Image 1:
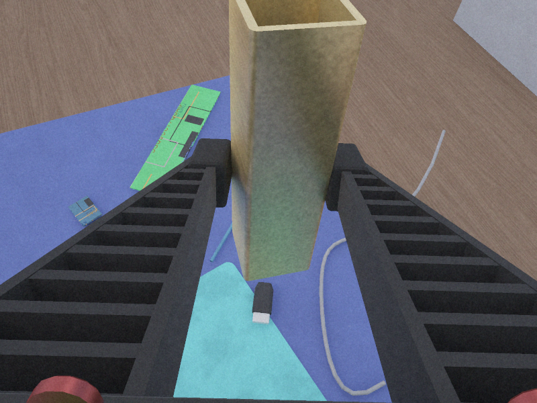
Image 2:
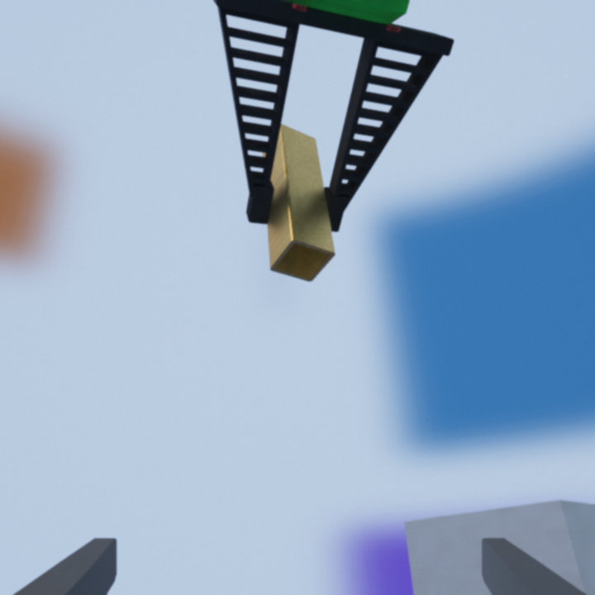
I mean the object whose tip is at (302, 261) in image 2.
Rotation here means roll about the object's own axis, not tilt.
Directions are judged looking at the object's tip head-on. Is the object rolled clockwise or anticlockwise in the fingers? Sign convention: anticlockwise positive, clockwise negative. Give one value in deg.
-15
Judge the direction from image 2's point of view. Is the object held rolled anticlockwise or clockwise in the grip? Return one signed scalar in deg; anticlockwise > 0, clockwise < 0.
-15
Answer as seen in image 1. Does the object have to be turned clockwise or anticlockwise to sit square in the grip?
Clockwise
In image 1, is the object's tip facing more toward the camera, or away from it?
Away
